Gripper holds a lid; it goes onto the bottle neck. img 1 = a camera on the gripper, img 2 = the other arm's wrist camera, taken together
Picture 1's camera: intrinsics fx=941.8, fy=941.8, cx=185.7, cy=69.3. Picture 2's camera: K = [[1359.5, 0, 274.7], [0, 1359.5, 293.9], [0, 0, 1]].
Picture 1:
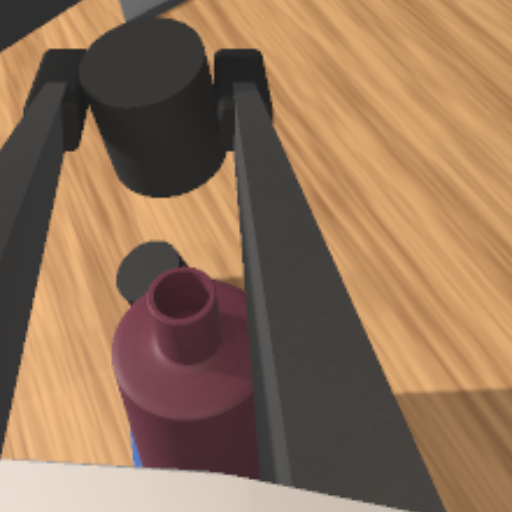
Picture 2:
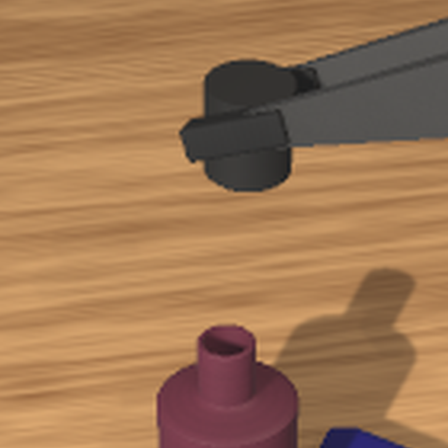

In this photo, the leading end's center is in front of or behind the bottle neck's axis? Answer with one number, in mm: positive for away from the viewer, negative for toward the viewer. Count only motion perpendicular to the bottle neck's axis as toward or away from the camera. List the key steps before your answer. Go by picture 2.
Picture 2: leading end at [247, 168], bottle neck at [226, 340]
Picture 1: leading end at [170, 152], bottle neck at [181, 294]
Let g be the gap along the axis, d the offset away from picture 2's camera, and s the offset to the right in picture 2
s ≈ 5.4 mm
In picture 2 it looks 37.5 mm out along the axis: 0.81 g + 0.59 d - 0.01 s = 37.5
In picture 1 it looks 2.8 mm across the axis (right is positive): 0.99 d + 0.13 s = 2.8
Solving: g = 44.8 mm, d = 2.1 mm
So: 2.1

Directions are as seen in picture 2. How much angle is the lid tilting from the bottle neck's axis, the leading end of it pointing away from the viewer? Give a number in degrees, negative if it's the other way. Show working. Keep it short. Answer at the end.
If it were straight, the lid would be seen about 61° from end-on
It's seen about 56° from end-on
Its rear end leans 61 - 56 = 5° toward the viewer, so its leading end points away from the viewer
So: 5

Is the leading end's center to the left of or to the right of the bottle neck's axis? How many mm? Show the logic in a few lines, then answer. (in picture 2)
Leading end at [247, 168], bottle neck at [226, 340]
Gap along the axis ≈ 44.8 mm
Pushed straight on, it lands at [249, 335]
Its miss has a component of 22.8 px to the right
Scale that way ≈ 4.25 px/mm
Offset = 22.8 / 4.25 = 5.4 mm
So: 5.4 mm right
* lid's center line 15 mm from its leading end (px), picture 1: [150, 89]
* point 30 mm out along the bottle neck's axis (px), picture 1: [161, 193]
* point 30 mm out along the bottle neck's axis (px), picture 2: [223, 231]
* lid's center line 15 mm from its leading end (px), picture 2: [249, 108]
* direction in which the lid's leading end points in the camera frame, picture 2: [-0.04, 0.77, 0.63]
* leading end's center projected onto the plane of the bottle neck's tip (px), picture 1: [199, 312]
